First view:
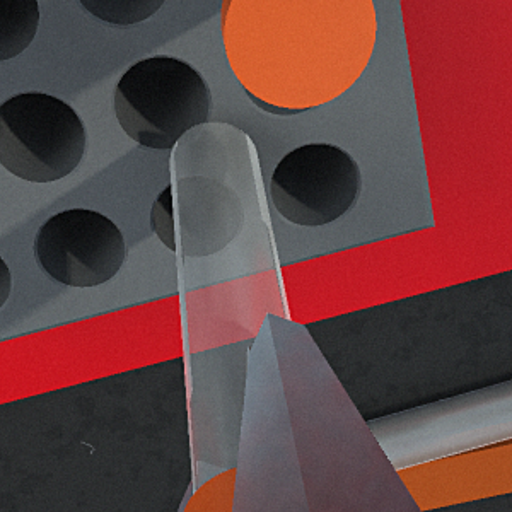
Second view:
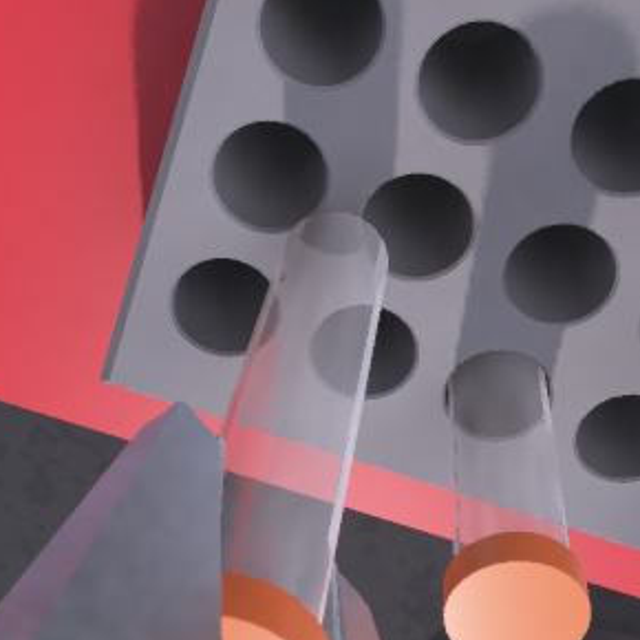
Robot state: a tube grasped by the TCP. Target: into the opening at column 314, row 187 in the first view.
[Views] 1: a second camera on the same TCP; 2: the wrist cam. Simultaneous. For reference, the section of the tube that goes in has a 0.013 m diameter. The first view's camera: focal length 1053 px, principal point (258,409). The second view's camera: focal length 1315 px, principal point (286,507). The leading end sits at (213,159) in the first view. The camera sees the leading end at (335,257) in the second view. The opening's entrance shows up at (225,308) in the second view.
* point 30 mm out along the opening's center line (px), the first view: (347,282)
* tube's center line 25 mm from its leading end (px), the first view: (226,251)
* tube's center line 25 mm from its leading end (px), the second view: (309,355)
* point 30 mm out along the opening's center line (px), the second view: (194,441)
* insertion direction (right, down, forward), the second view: [0.08, -0.61, 0.78]
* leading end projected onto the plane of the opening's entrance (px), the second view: (337,242)
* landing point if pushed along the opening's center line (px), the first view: (211,149)
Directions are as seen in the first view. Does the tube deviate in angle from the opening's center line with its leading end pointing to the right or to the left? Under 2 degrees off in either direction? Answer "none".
none
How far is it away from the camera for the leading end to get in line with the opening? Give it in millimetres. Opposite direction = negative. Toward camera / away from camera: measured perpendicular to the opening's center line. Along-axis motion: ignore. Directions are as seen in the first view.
10.6
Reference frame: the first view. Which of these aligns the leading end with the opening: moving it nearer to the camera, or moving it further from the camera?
further
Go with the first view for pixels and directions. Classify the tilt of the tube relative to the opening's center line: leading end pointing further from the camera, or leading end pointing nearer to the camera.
nearer
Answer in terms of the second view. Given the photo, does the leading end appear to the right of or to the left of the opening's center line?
right
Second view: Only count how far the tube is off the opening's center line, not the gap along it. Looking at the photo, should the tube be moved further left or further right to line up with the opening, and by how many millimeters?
Further left, 12.6 mm
